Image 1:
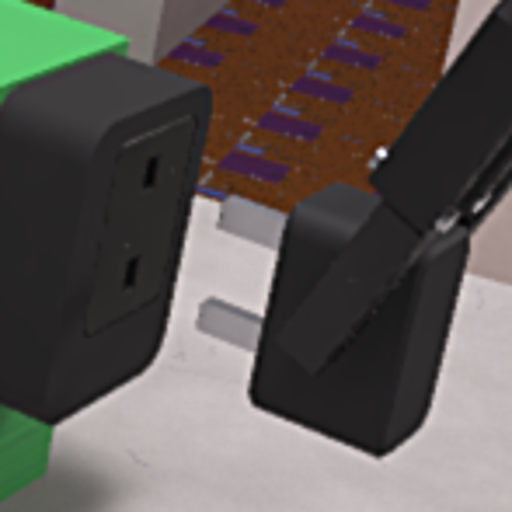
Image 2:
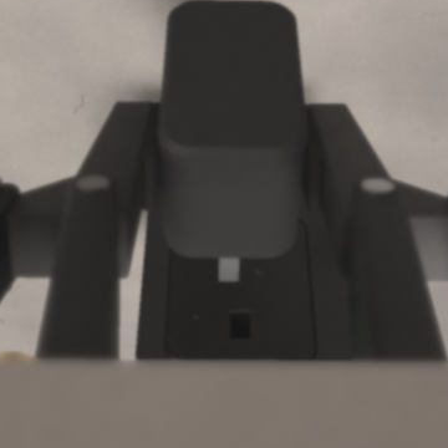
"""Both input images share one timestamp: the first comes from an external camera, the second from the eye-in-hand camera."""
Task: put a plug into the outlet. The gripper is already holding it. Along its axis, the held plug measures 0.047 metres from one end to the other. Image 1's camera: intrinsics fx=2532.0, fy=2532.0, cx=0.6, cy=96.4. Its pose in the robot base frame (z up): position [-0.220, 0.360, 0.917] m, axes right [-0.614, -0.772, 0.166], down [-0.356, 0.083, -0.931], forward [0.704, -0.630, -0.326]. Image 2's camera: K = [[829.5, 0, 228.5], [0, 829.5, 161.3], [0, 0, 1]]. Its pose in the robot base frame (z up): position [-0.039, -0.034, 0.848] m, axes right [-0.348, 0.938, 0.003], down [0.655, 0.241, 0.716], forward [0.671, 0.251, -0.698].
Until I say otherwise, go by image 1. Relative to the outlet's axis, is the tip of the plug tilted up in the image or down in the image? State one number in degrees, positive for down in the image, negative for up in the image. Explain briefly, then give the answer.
Tip at (212, 262)
30 mm back along its center line: (349, 315)
If it were straight, that would be at (349, 315)
The difference has a component of 0.0 px up in the image
At about 5.2 px/mm, that's 0.0 / 5.2 = 0.0 mm
Its back end leans asin(0.0 / 30) = 0° that way
Answer: 0
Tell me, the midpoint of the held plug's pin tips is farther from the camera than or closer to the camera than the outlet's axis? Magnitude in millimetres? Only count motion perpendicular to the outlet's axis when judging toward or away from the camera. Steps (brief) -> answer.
Image 1: tip at (212, 262), outlet at (141, 224)
Image 2: tip at (228, 230), outlet at (240, 284)
Let g be the gap along the axis, d the offset away from image 1's camera, and s the offset downward in image 1
s ≈ 1.8 mm
In image 1 it looks 15.9 mm out along the axis: 0.92 g + 0.39 d = 15.9
In image 2 it looks -3.1 mm across the axis (right is positive): -0.94 d + 0.35 s = -3.1
Solving: g = 15.6 mm, d = 4.0 mm
Answer: Farther, 4.0 mm
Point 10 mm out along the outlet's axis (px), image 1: (184, 241)
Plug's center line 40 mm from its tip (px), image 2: (231, 94)
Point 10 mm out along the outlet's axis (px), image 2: (241, 257)
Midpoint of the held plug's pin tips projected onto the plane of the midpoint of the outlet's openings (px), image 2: (227, 272)
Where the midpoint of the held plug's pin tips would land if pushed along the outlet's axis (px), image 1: (145, 236)
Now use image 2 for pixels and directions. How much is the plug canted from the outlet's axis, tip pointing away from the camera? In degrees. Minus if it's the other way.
0
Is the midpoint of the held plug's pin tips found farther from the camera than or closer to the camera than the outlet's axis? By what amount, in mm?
Farther, 3.1 mm
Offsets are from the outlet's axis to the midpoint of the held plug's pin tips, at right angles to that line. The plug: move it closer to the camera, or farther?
Closer
